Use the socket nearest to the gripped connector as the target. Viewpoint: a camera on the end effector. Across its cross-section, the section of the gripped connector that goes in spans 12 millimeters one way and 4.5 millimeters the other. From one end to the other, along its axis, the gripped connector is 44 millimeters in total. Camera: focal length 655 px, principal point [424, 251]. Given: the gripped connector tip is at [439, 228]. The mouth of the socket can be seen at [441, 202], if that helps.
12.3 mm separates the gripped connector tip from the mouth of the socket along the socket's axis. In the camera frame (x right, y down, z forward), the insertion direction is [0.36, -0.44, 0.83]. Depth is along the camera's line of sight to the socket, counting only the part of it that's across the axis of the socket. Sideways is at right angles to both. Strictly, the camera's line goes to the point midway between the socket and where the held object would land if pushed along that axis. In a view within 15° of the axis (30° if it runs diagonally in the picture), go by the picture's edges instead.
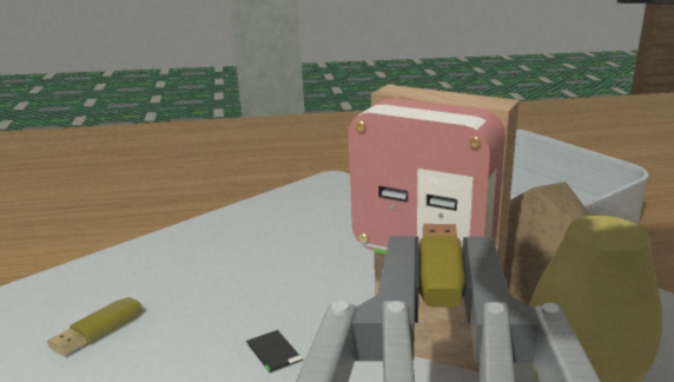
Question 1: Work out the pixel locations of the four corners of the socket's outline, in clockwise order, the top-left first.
[425, 193], [457, 198], [457, 211], [425, 205]
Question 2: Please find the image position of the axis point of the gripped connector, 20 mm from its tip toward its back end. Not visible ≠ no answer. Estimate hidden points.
[440, 257]
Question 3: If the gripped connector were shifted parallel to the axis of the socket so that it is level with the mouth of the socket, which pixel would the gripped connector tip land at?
[450, 215]
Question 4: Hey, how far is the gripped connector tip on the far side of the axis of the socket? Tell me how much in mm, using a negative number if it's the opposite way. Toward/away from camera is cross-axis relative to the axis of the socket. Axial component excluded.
1.8
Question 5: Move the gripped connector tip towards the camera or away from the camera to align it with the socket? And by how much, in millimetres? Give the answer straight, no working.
1.8 mm towards
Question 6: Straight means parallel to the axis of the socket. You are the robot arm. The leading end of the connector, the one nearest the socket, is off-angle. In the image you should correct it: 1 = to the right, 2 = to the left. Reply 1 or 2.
1
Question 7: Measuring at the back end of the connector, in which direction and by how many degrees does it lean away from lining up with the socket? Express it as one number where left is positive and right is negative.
-18°
